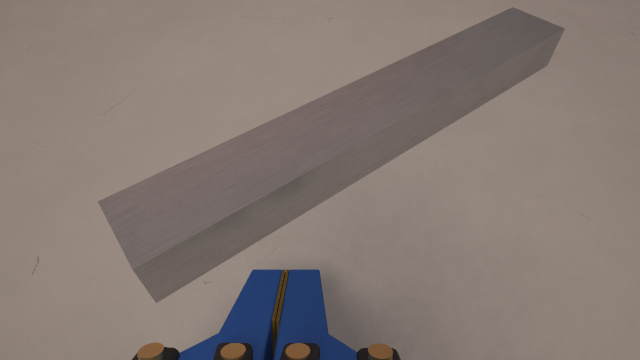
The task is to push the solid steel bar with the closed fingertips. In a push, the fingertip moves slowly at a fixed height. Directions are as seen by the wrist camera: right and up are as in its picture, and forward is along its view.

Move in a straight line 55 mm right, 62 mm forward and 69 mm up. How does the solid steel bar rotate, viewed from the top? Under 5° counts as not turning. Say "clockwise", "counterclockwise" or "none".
none

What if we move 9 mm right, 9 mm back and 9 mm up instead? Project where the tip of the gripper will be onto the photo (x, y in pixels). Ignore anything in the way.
(317, 274)

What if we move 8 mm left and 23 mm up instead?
(260, 219)

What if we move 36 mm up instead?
(286, 175)

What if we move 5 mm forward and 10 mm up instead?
(287, 259)

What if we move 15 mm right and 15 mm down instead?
(338, 349)
